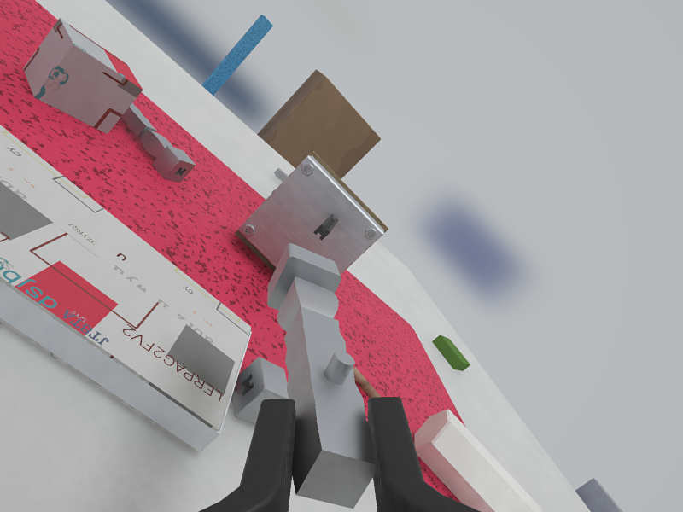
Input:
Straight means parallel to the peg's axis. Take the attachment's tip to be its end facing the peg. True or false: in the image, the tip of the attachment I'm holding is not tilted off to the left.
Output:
False

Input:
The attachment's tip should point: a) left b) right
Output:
b

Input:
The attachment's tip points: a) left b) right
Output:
a

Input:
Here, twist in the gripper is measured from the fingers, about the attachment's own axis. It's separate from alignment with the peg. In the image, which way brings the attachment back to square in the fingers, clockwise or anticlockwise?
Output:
anticlockwise

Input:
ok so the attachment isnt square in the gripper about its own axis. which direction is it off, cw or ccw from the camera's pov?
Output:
cw

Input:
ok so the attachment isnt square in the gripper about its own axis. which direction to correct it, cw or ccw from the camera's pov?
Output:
ccw

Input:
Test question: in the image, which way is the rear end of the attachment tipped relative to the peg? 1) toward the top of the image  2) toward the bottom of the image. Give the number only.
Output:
2

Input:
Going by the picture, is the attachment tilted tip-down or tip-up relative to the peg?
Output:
tip-up

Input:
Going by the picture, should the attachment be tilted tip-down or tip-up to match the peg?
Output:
tip-down

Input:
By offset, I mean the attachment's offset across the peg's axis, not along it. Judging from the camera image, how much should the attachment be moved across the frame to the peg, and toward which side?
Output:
2.8 mm toward the left

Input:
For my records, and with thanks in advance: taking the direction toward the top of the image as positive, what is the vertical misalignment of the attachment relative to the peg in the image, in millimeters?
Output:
-2.4 mm

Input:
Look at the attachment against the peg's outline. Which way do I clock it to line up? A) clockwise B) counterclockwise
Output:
A

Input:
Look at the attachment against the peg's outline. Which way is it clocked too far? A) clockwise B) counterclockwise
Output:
B
